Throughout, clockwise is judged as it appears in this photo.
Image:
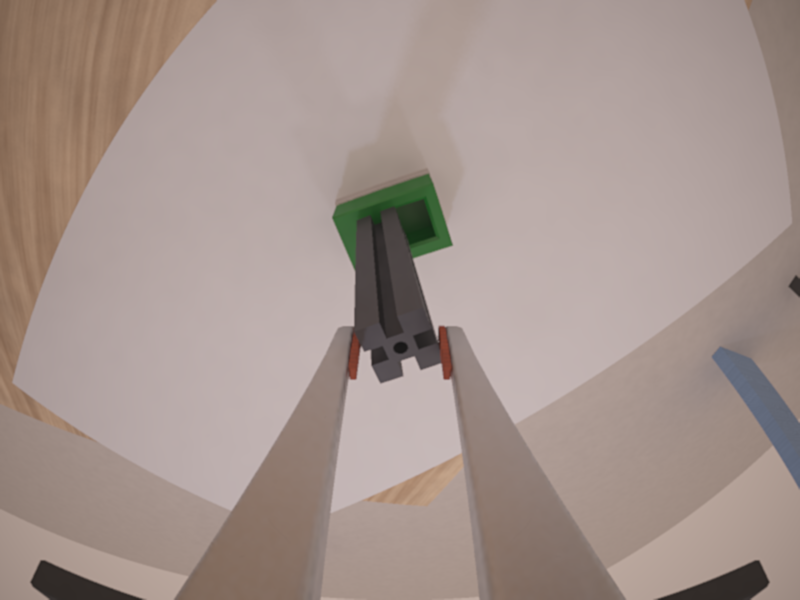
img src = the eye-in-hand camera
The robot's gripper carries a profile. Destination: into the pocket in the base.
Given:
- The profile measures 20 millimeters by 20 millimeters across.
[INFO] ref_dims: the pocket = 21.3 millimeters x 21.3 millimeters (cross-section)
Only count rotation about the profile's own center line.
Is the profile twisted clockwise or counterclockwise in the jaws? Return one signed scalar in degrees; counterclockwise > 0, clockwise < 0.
+19.7
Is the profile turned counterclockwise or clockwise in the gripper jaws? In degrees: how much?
Counterclockwise, 19.7 deg
